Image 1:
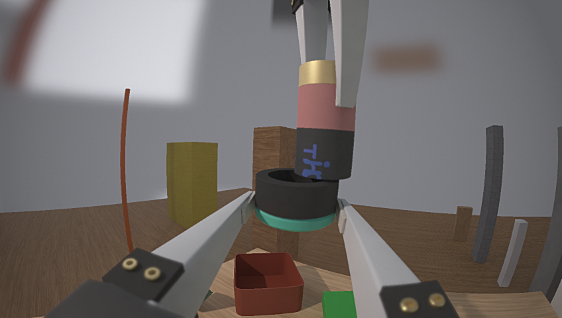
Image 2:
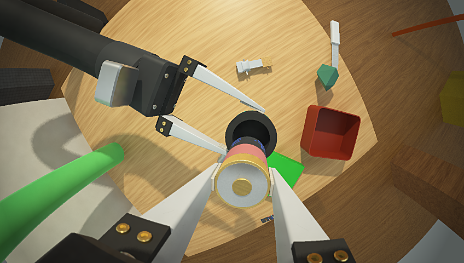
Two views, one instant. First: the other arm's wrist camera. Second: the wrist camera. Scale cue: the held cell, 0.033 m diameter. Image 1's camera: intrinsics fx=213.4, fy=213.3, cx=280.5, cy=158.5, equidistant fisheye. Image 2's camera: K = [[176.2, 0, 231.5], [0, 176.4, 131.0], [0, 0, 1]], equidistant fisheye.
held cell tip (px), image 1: (322, 173)
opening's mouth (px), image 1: (297, 175)
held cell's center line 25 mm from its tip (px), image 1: (325, 130)
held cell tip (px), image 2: (247, 154)
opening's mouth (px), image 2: (251, 138)
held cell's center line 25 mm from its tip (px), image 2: (245, 164)
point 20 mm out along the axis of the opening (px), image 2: (250, 144)
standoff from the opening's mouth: 1.2 mm
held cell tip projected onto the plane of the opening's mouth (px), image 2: (247, 153)
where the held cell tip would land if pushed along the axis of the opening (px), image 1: (322, 175)
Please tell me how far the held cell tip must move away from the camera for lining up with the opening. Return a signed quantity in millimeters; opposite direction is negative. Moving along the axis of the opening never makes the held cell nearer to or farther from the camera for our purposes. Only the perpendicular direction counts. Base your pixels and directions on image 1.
-4.0
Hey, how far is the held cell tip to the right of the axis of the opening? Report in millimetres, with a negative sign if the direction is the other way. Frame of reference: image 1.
14.1
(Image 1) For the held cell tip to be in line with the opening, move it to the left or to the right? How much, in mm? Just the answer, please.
14.1 mm left
